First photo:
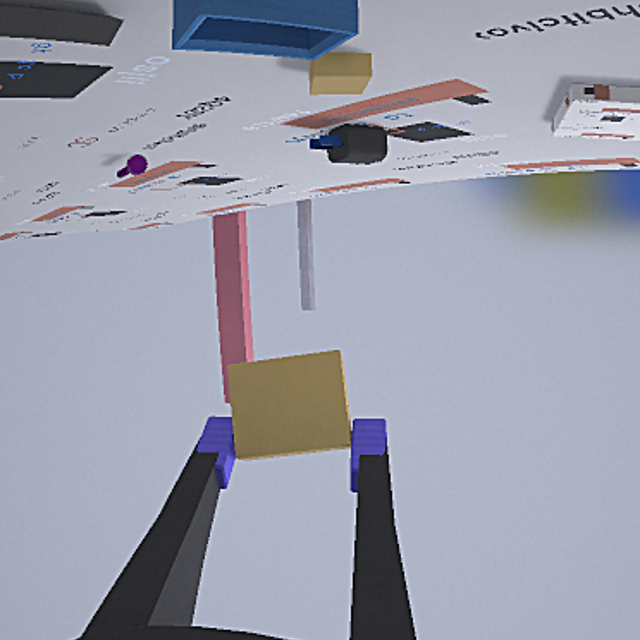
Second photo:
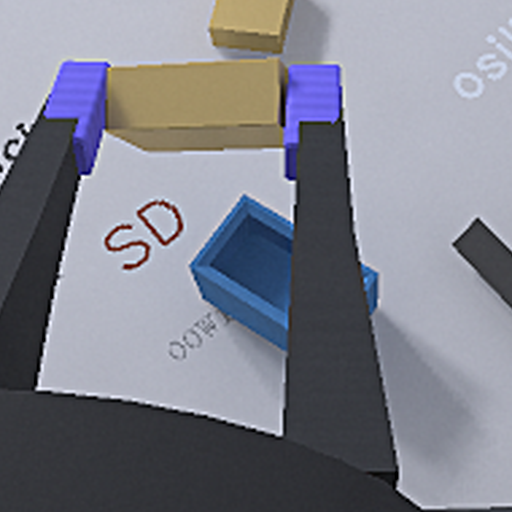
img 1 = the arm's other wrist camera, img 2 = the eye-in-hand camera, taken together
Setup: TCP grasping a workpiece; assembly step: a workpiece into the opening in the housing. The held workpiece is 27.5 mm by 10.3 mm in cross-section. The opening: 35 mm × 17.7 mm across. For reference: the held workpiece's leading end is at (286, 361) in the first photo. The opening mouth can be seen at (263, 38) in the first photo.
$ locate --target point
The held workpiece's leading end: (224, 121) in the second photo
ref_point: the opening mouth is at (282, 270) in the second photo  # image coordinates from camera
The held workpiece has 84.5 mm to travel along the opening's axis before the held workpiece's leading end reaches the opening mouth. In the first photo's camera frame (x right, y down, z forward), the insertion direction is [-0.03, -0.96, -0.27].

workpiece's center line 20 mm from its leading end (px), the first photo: (294, 441)
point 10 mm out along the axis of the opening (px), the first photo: (264, 73)
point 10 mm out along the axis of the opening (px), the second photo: (279, 254)
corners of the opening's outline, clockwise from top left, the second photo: (247, 210), (359, 277), (321, 333), (207, 262)
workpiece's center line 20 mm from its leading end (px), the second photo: (195, 98)
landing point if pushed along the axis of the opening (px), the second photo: (267, 293)
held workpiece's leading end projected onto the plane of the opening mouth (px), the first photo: (274, 29)
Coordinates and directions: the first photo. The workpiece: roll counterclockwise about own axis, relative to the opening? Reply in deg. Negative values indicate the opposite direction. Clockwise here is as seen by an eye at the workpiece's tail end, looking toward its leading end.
33
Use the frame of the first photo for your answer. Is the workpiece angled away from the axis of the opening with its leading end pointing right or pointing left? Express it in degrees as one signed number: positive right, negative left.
-2
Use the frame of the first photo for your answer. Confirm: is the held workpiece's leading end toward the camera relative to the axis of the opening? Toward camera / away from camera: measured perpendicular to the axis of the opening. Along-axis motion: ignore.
yes
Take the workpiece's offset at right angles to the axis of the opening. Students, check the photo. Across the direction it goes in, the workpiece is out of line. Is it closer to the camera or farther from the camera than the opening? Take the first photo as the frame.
Closer
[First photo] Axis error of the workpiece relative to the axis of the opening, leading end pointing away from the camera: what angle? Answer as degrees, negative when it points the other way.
21
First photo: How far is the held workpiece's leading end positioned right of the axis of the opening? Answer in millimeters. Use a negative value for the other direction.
2.7
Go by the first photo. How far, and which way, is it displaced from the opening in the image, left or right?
2.7 mm right
